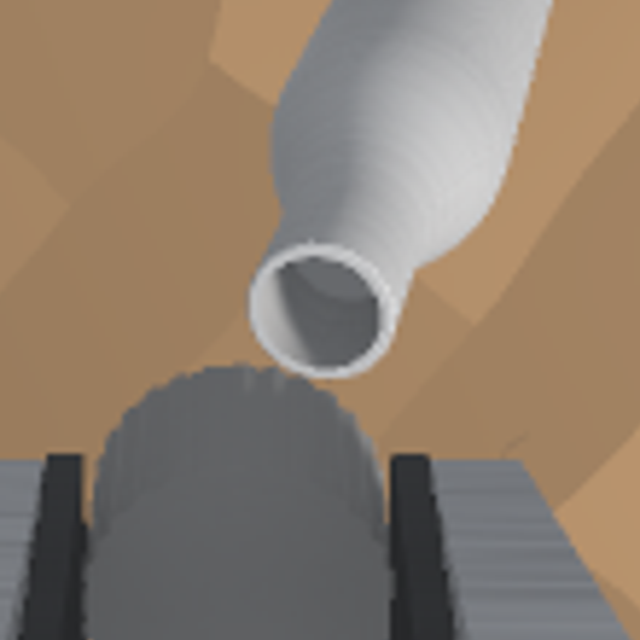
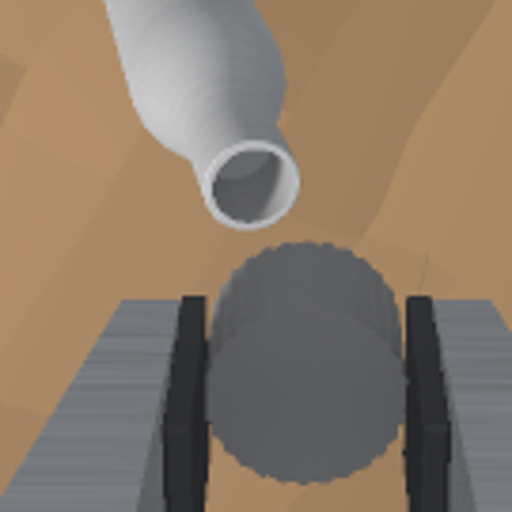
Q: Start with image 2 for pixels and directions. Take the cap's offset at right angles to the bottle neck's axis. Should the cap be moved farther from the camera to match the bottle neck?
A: No
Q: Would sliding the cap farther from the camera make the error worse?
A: Yes
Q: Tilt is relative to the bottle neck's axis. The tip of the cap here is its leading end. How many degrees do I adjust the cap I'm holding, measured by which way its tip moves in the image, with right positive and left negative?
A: -12°
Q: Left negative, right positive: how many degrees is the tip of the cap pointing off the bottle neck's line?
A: 12°
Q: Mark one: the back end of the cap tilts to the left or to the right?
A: left
